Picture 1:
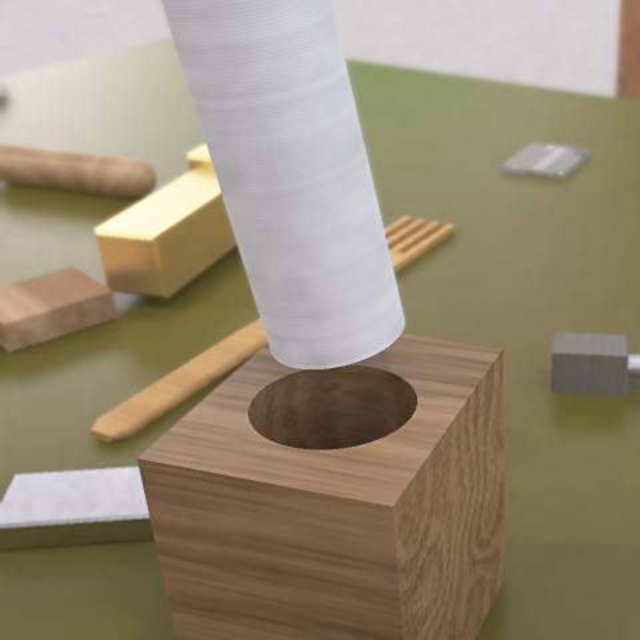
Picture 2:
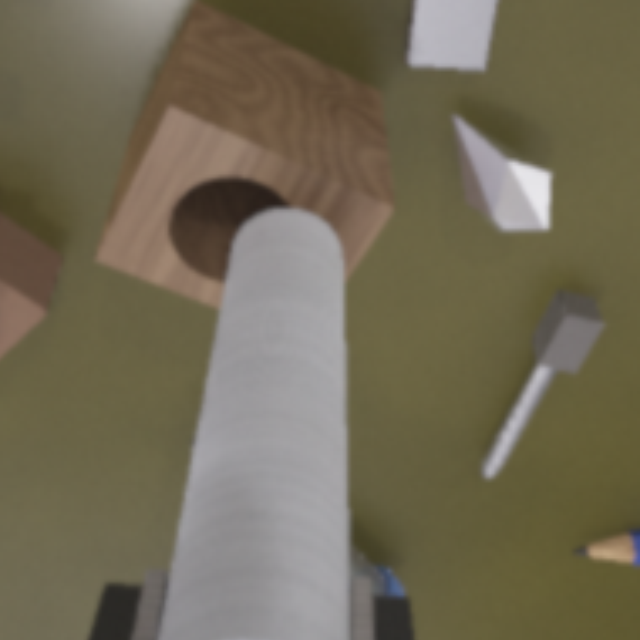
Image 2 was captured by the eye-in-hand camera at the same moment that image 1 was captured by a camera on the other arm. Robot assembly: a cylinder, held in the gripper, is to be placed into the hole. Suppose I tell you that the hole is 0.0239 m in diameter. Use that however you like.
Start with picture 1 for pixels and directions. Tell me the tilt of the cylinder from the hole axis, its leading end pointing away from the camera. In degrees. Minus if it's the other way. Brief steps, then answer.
If it were straight, the cylinder would be seen about 64° from end-on
It's seen about 63° from end-on
Its rear end leans 64 - 63 = 1° nearer to the camera, so its leading end points further from the camera
So: 1
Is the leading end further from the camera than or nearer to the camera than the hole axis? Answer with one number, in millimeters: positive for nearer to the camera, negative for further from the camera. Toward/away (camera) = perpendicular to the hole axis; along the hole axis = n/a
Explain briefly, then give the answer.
Picture 1: leading end at (338, 333), hole at (333, 404)
Picture 2: leading end at (287, 258), hole at (233, 232)
Let g be the gap along the axis, d the offset away from picture 1's camera, and s the offset to the right in picture 1
s ≈ 1.6 mm
In picture 1 it looks 10.4 mm out along the axis: 0.87 g + 0.5 d = 10.4
In picture 2 it looks 10.0 mm across the axis (right is positive): 0.99 d + 0.15 s = 10.0
Solving: g = 6.3 mm, d = 9.9 mm
So: -9.9
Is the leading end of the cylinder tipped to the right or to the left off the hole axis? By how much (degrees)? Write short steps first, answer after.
Leading end at (338, 333)
30 mm back along its center line: (284, 137)
If it were straight, that would be at (318, 132)
The difference has a component of 34.4 px to the left
At about 7.66 px/mm, that's 34.4 / 7.66 = 4.5 mm
Its rear end leans asin(4.5 / 30) = 9° that way, so its leading end points to the right
So: right, 9 degrees
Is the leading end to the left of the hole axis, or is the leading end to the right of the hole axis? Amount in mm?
right, 1.6 mm
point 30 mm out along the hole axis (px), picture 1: (313, 203)
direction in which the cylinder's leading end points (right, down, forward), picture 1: [0.13, 0.83, 0.54]
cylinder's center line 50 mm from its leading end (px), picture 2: (273, 423)
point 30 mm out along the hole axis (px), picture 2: (222, 337)
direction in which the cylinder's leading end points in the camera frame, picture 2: [-0.03, -0.50, 0.87]
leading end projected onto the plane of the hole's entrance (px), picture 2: (287, 239)
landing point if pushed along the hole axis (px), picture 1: (341, 370)
